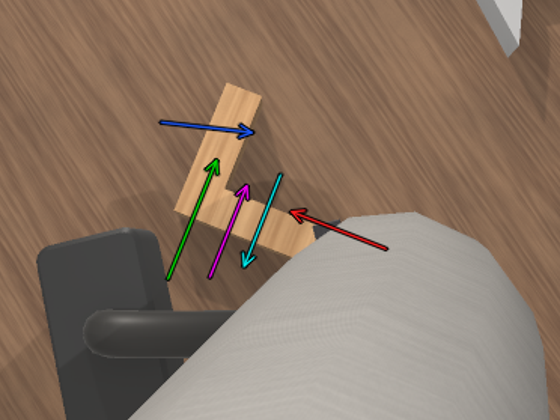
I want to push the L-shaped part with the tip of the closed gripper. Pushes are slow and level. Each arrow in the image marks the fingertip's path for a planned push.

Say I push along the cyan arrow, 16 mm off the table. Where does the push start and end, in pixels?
From [280, 174] to [244, 266]

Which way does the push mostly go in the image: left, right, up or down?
down

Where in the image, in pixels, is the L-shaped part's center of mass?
[245, 191]

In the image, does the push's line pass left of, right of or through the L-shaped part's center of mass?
Right of it

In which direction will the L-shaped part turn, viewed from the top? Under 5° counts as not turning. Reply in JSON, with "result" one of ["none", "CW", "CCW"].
{"result": "CW"}
